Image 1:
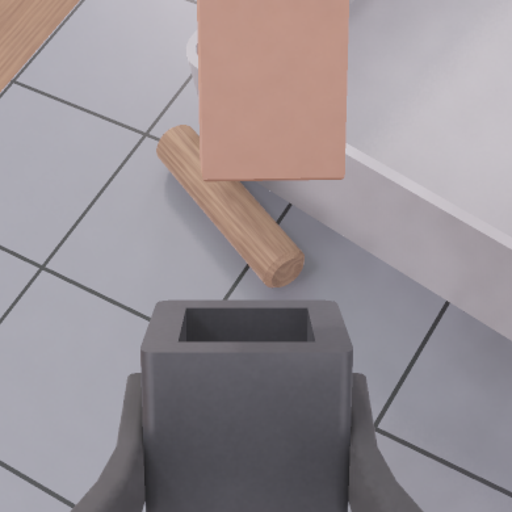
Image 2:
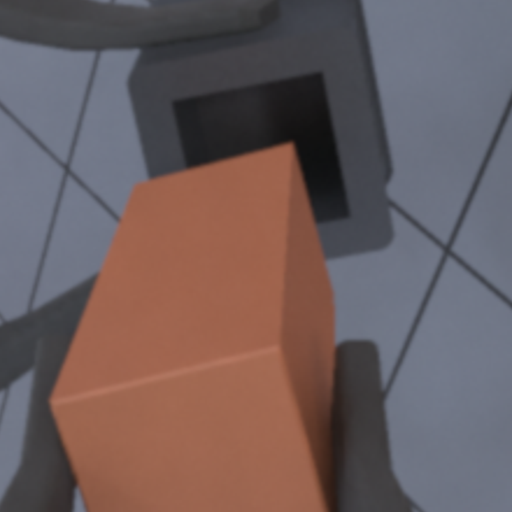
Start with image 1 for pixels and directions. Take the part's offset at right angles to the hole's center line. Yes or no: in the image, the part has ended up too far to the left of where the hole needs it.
No
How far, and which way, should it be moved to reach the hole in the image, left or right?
3.0 mm left
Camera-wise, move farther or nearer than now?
Farther
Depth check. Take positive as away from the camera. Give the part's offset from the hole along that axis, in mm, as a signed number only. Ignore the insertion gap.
-3.2
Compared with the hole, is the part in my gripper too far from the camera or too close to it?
It's too close to the camera.
